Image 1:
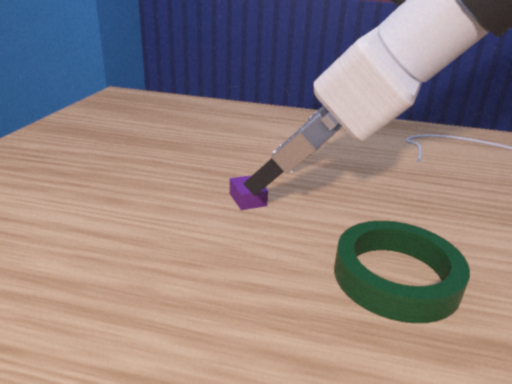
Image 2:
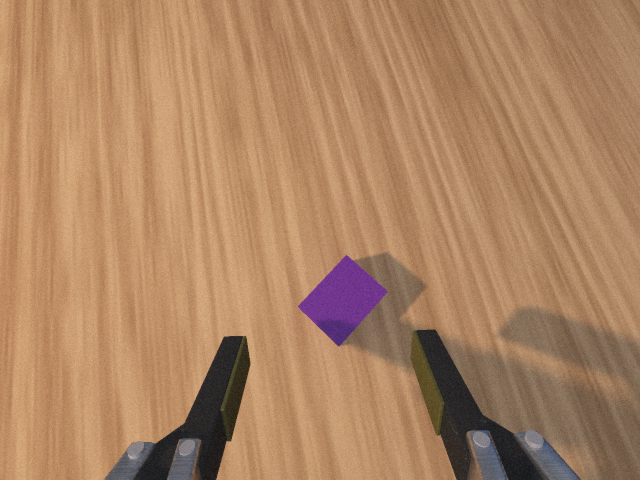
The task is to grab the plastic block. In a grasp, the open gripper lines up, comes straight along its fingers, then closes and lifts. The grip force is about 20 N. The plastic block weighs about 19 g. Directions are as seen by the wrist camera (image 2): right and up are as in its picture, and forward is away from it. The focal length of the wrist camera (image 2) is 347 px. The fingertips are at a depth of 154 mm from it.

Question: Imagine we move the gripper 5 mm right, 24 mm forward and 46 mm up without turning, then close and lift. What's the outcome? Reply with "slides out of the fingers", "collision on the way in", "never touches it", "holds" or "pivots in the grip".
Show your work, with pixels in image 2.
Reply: Open fingertips: (268, 246) and (408, 241)
Their height above the table: 33 mm
Way in: clear.
Between the pads: nothing. They close 14 mm to the side of it.
Answer: never touches it

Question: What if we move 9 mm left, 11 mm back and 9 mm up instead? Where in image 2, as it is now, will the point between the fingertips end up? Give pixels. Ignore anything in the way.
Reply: (309, 333)

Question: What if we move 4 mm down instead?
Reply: (329, 355)

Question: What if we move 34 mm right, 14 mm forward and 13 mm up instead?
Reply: (399, 312)

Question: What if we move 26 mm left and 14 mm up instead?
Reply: (269, 315)
